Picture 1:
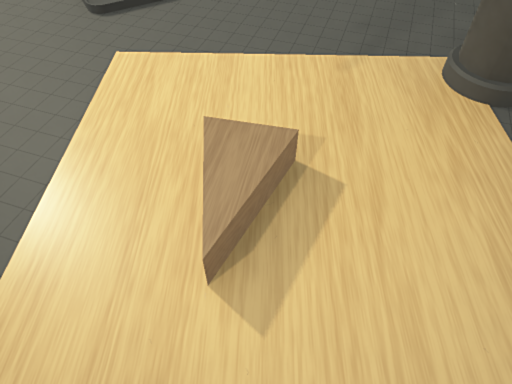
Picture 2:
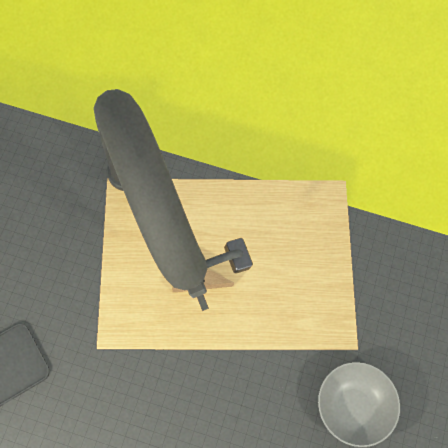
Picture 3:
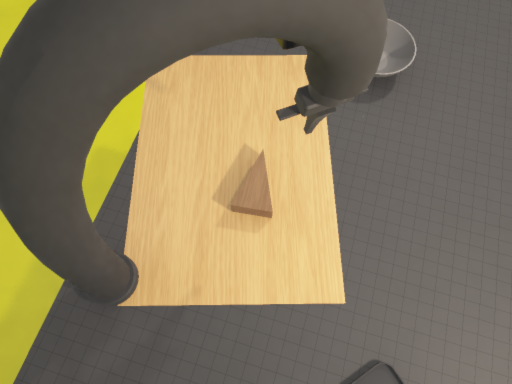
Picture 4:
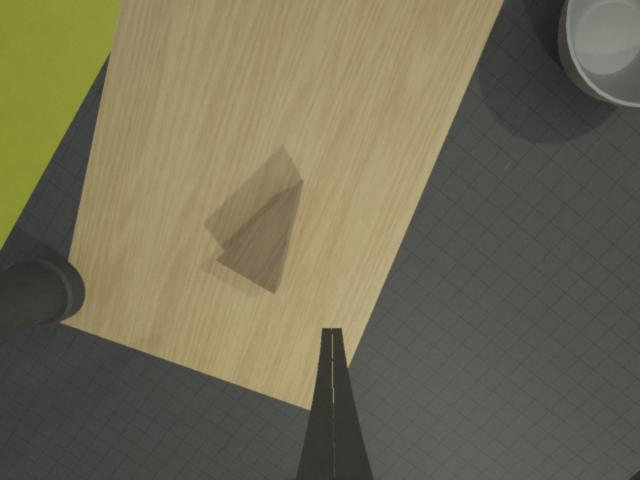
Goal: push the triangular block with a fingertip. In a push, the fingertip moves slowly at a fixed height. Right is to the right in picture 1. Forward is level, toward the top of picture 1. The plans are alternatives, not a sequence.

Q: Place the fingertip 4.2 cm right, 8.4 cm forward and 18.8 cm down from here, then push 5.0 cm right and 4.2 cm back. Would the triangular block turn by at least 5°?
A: Yes.

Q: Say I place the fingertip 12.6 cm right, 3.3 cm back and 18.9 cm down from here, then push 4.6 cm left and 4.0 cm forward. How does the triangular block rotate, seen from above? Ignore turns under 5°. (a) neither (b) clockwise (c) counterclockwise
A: a

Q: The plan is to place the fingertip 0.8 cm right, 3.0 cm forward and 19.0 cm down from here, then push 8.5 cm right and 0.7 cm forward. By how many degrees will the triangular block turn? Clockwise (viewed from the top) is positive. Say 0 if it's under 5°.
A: 44

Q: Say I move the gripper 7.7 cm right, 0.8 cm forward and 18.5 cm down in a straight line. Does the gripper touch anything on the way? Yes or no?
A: Yes

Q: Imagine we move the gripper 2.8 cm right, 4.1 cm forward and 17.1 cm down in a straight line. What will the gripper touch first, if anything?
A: Nothing

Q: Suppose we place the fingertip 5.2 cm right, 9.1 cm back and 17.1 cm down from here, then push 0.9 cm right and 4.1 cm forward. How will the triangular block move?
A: It slides along with almost no turn.

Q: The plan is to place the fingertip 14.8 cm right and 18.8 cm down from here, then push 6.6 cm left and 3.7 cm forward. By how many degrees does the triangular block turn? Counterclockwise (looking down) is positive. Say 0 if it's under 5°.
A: 34

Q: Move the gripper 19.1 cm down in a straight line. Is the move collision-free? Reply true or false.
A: true

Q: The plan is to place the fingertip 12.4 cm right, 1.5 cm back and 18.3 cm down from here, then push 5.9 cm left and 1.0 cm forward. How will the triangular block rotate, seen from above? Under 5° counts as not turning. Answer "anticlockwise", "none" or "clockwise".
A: clockwise

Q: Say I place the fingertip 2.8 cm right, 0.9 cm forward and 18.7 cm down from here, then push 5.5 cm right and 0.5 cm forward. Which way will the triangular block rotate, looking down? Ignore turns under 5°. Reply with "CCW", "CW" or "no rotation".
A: no rotation

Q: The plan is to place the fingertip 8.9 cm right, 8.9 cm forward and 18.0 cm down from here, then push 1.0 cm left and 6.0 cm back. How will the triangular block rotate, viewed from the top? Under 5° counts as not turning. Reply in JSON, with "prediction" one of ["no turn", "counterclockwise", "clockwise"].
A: {"prediction": "no turn"}
